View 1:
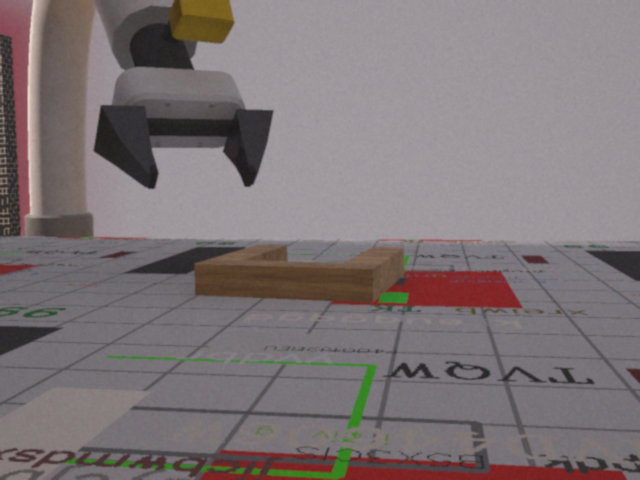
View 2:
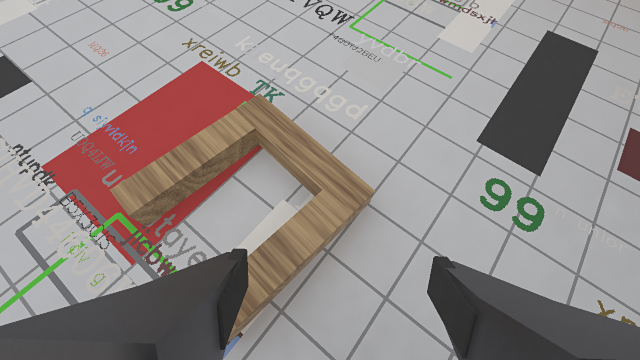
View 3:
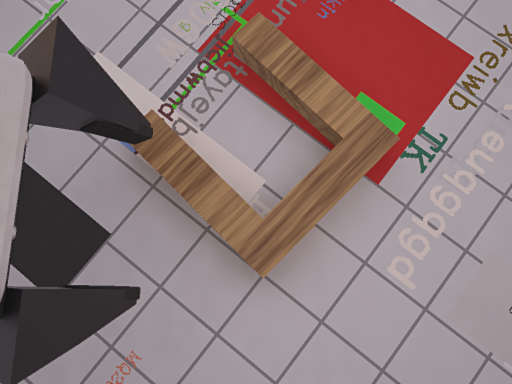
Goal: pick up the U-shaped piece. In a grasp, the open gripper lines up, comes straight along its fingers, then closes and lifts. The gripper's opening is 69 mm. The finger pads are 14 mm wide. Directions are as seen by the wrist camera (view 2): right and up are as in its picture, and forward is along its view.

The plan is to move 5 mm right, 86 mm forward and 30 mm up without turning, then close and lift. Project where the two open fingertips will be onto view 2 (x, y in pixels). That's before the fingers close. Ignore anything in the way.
[288, 184] and [387, 189]

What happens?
It's held firmly, and lifts cleanly.

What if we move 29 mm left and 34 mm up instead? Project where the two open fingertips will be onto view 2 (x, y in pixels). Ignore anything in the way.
[171, 177] and [353, 184]

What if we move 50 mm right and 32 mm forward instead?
[366, 247] and [504, 252]

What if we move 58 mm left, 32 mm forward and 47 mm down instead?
[147, 342] and [287, 347]

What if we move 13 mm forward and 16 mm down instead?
[256, 295] and [417, 301]

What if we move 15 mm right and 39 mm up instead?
[287, 164] and [468, 172]

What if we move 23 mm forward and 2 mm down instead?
[261, 255] and [409, 261]

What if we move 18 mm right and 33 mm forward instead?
[301, 246] and [439, 251]
